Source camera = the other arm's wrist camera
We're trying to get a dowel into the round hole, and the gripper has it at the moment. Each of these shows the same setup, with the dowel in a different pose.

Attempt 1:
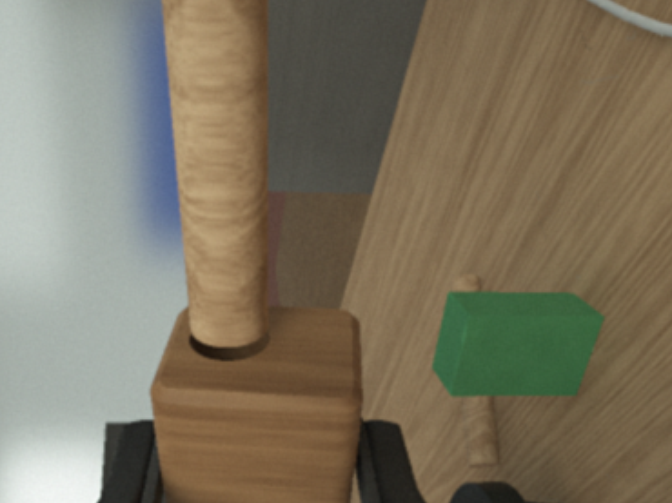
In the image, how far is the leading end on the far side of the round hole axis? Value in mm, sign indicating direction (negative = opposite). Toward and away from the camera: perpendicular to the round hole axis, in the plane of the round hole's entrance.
0
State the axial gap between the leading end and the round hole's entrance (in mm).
2 mm

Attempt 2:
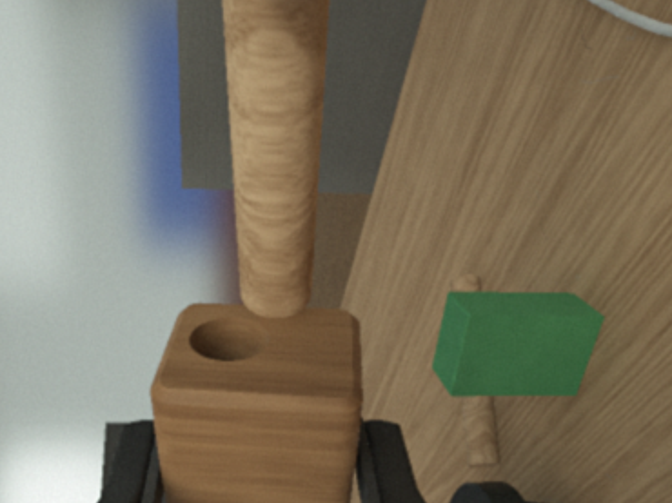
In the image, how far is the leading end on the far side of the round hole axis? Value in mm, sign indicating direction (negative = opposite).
12
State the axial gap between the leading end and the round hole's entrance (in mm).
2 mm

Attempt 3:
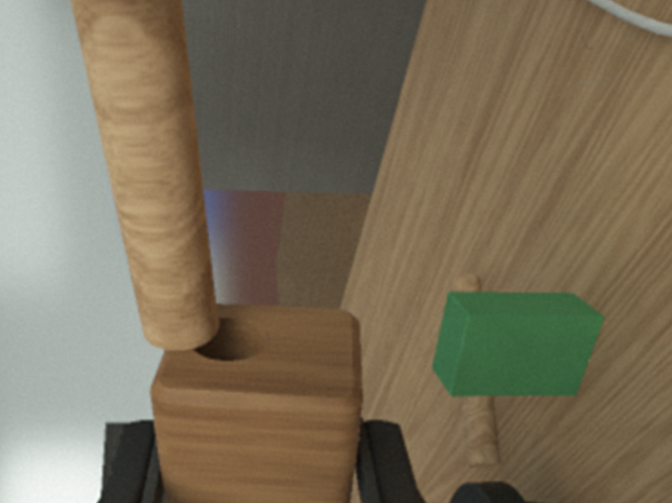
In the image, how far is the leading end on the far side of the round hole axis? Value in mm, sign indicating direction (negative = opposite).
3
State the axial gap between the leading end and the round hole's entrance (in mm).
1 mm

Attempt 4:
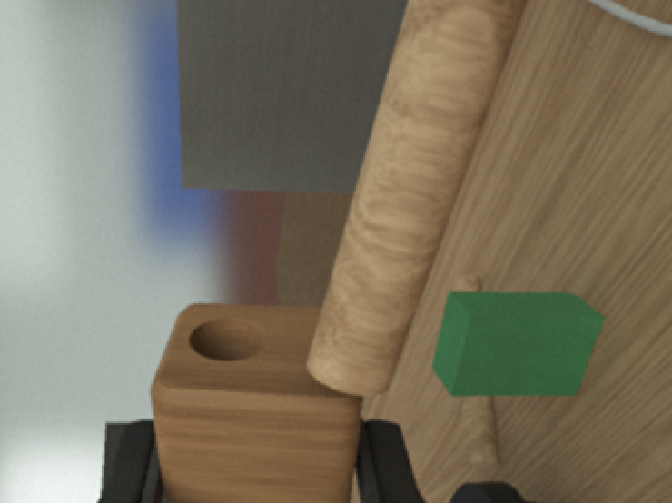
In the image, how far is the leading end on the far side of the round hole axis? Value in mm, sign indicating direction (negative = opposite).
-12
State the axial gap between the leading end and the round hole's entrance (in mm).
2 mm

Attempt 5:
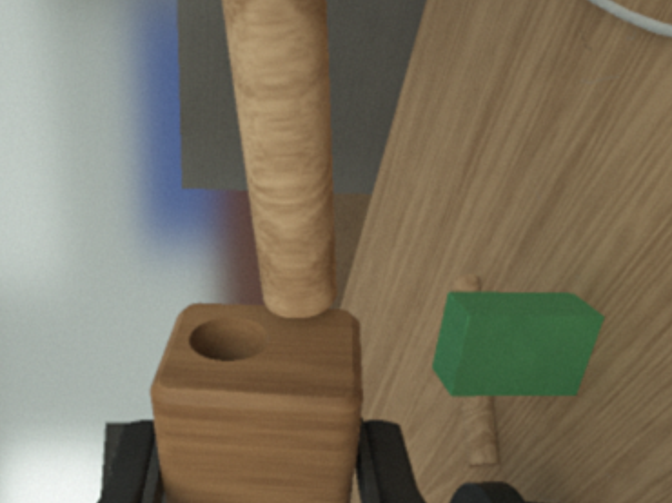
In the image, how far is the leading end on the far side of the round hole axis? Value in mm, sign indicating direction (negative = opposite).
8
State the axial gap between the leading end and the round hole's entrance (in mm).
3 mm
